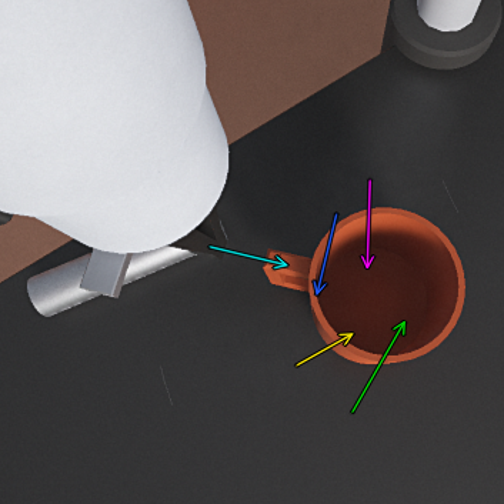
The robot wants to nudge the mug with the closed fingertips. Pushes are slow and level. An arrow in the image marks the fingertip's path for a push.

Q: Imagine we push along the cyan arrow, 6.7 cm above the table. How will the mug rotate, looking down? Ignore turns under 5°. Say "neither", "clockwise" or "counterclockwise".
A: neither
